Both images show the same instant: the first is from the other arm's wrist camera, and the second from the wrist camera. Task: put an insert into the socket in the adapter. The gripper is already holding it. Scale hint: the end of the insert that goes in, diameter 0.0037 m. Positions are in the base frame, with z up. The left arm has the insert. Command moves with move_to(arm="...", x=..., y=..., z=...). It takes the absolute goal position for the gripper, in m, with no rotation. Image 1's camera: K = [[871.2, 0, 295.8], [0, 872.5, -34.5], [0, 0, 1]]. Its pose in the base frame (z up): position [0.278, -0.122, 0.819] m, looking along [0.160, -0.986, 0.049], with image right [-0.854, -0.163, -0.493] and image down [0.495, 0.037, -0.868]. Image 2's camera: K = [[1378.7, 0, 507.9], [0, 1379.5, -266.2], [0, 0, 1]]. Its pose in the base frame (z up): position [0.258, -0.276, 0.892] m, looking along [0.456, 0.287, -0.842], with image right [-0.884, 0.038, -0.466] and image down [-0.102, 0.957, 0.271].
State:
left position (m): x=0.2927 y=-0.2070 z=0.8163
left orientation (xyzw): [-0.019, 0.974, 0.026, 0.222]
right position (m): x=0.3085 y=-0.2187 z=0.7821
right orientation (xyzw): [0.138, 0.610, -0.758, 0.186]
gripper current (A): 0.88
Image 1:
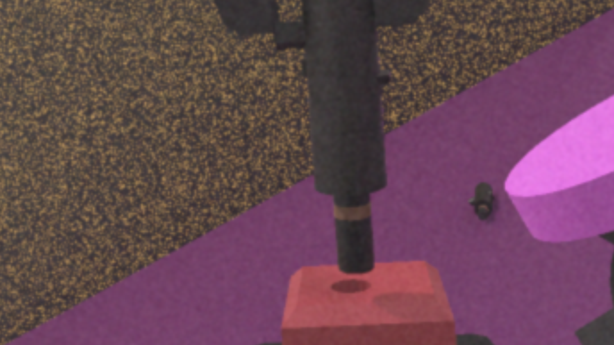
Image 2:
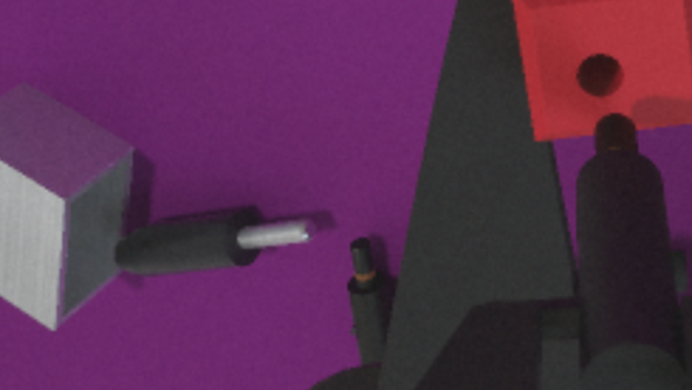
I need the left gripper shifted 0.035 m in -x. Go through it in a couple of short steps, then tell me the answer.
Now at x=0.2927 y=-0.2070 z=0.8163
Move by x=-0.0350 y=0.0000 z=0.0000
x: 0.2927 - 0.0350 = 0.2577
y: -0.2070 + 0.0000 = -0.2070
z: 0.8163 + 0.0000 = 0.8163
=> move_to(arm="left", x=0.2577, y=-0.2070, z=0.8163)
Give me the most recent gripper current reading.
0.88 A
